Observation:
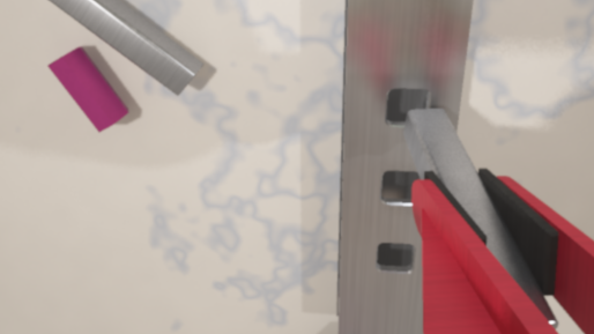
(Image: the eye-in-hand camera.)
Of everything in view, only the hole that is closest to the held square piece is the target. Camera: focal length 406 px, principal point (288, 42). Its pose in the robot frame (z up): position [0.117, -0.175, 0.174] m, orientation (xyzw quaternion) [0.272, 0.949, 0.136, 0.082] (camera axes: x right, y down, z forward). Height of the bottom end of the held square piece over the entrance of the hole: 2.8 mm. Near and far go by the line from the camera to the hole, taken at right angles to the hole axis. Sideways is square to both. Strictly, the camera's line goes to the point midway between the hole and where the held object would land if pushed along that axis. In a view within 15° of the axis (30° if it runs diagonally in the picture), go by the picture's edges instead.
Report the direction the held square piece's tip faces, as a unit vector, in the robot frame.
[-0.04, -0.29, -0.96]
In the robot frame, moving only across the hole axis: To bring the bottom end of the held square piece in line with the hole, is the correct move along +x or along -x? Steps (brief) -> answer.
Move right ≈ -2.4 mm, along [-0.99, 0.11, 0.00]
Move to the far side ≈ -4.6 mm, along [0.11, 0.99, 0.00]
x: -2.4 × -0.99 + -4.6 × 0.11 = 1.9 mm
=> +x
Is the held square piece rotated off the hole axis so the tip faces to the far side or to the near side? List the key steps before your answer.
If it were straight, the held square piece would be seen about 31° from end-on
It's seen about 48° from end-on
Its tail end leans 48 - 31 = 17° to the far side, so its tip points to the near side
=> near side
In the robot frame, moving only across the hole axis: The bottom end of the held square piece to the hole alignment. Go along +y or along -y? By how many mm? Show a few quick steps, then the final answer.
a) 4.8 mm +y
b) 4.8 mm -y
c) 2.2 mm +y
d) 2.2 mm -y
Move right ≈ -2.4 mm, along [-0.99, 0.11, 0.00]
Move to the far side ≈ -4.6 mm, along [0.11, 0.99, 0.00]
y: -2.4 × 0.11 + -4.6 × 0.99 = -4.8 mm
=> b
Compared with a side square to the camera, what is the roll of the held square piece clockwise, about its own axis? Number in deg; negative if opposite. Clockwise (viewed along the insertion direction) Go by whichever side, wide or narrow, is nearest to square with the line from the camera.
+26
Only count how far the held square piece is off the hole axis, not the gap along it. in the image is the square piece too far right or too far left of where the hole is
too far right
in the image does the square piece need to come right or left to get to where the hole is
left
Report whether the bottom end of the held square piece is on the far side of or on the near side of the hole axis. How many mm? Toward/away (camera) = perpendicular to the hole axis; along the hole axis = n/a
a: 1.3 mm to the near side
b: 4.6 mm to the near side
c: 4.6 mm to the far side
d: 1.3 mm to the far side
c
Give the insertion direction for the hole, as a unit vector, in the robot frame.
[0.00, 0.00, -1.00]
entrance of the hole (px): (407, 108)
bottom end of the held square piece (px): (423, 122)
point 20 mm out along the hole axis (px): (423, 144)
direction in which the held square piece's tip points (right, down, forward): [-0.04, -0.54, 0.84]
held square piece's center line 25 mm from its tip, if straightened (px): (448, 175)
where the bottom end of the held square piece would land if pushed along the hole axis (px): (421, 117)
